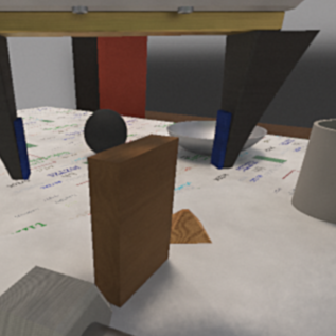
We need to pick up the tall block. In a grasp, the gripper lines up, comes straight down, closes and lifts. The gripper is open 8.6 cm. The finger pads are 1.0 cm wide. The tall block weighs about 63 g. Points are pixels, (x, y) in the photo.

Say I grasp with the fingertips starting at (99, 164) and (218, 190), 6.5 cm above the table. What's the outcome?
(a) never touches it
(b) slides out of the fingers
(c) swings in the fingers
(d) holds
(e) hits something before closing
d
